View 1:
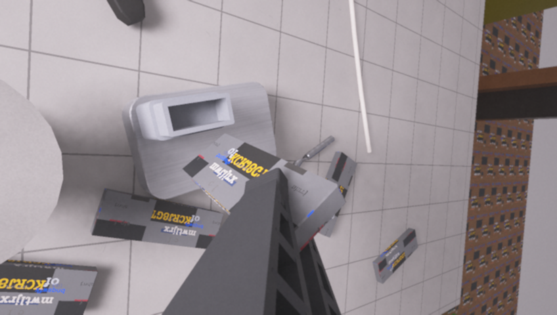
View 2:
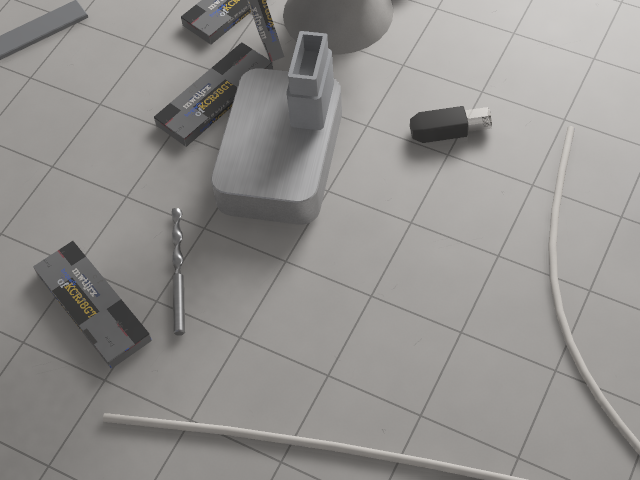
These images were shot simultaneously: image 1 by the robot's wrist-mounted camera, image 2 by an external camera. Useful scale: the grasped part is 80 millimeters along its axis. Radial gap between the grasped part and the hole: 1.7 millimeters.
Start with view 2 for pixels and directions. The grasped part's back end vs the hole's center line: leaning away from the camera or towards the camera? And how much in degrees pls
away, 7°

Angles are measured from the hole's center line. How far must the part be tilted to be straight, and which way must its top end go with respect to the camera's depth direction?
7 degrees, top end toward the camera

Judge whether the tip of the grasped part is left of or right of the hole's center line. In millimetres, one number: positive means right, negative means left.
-19.9

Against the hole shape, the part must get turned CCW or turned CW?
CW

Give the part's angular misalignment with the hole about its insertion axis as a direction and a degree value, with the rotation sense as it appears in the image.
anticlockwise 28 deg

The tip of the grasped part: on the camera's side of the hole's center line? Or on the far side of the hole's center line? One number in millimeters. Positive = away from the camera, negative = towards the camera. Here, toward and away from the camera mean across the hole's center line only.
7.7

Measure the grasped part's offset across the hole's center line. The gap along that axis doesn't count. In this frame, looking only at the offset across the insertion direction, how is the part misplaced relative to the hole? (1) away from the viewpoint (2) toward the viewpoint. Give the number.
1

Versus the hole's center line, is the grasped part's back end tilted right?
no
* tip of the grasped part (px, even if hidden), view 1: (208, 156)
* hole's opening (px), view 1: (200, 113)
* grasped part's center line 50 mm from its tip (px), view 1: (259, 190)
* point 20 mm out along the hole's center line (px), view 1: (218, 111)
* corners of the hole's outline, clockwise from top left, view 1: (167, 106), (225, 97), (230, 120), (173, 131)
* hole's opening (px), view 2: (307, 54)
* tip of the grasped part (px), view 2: (271, 45)
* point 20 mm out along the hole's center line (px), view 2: (305, 30)
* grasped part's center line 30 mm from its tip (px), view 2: (258, 5)
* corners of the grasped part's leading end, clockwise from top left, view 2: (259, 34), (272, 29), (283, 57), (271, 61)
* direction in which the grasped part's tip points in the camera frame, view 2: [0.22, 0.61, 0.76]
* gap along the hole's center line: 2.6 mm
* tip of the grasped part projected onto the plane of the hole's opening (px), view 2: (272, 48)
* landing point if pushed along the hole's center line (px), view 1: (206, 156)

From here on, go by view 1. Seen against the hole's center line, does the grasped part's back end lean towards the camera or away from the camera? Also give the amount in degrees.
towards, 2°

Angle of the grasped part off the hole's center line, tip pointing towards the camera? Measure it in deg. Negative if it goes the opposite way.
-2

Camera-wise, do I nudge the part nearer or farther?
nearer

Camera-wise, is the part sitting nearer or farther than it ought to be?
farther
